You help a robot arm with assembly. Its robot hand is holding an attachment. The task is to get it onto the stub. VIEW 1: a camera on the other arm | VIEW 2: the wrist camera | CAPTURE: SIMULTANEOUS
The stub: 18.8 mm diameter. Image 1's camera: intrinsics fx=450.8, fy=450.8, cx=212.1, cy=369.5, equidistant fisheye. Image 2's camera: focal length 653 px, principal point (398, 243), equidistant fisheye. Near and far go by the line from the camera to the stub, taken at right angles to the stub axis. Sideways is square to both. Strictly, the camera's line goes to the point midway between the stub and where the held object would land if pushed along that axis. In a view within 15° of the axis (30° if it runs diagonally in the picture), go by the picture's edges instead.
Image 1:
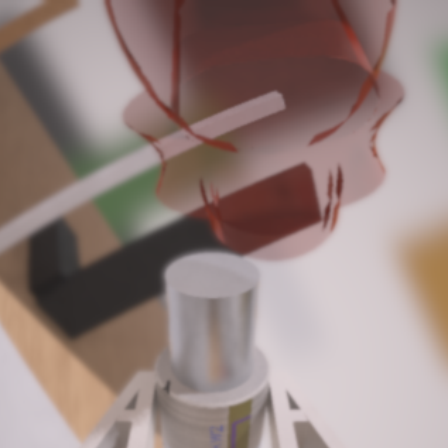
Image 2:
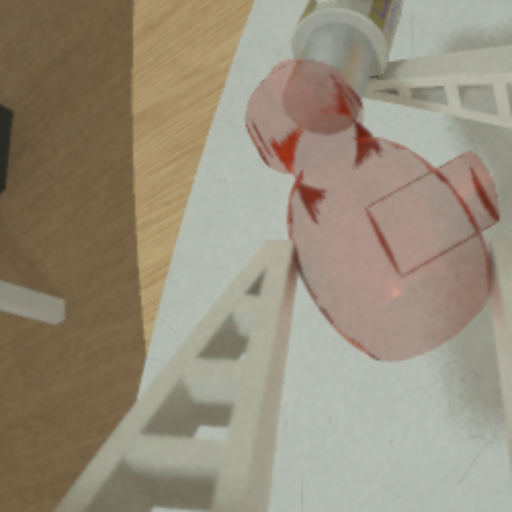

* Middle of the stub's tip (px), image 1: (212, 272)
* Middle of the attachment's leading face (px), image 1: (273, 205)
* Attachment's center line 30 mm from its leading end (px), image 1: (261, 70)
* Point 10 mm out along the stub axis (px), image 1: (212, 226)
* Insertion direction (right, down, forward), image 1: [0.00, 0.76, 0.65]
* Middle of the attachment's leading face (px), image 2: (297, 107)
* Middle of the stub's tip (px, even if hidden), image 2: (320, 105)
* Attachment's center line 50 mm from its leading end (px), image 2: (407, 280)
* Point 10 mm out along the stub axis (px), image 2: (310, 131)
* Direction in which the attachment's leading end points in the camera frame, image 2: [-0.46, -0.70, 0.56]
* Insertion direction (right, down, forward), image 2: [0.13, -0.76, 0.64]
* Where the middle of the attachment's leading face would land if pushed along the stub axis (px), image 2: (313, 67)
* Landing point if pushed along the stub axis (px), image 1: (268, 278)

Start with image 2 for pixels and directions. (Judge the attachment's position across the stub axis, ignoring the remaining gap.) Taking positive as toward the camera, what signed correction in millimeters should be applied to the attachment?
-10 mm

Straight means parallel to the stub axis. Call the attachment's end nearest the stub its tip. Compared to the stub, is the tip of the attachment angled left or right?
Left.

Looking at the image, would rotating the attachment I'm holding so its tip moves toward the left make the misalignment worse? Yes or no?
Yes

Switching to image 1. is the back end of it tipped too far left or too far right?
left

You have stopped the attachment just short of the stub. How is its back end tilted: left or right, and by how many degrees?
Left, 6.9°
